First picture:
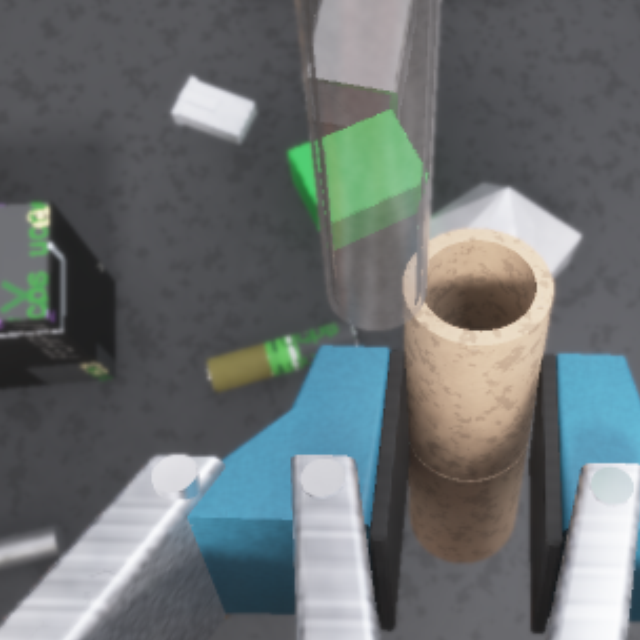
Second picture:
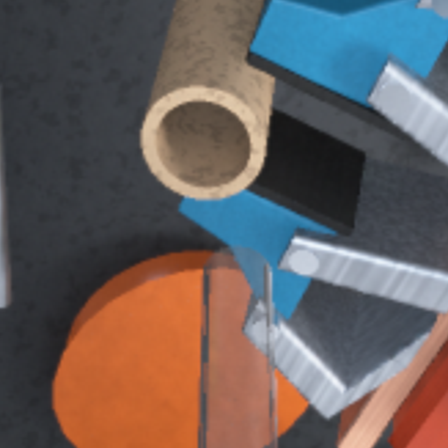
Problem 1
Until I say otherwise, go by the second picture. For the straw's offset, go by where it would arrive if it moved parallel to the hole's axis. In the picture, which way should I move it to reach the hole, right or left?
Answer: left
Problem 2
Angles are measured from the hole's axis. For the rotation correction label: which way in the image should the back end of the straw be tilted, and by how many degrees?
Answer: Left, 4.9°
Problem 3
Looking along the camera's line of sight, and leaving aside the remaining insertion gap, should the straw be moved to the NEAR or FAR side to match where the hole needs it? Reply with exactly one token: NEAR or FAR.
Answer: NEAR
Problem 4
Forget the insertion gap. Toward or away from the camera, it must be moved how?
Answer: Toward the camera
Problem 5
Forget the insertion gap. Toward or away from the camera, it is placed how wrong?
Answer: Too far away from the camera
